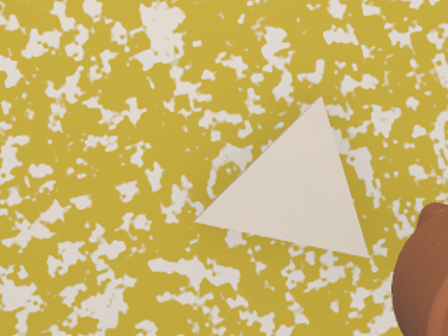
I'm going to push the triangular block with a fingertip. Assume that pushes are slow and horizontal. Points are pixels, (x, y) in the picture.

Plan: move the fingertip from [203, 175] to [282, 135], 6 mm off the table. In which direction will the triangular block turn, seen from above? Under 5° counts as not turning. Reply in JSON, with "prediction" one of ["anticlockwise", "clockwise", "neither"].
{"prediction": "clockwise"}

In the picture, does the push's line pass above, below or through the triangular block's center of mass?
Above it

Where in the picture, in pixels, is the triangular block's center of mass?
[294, 190]

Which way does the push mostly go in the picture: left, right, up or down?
right
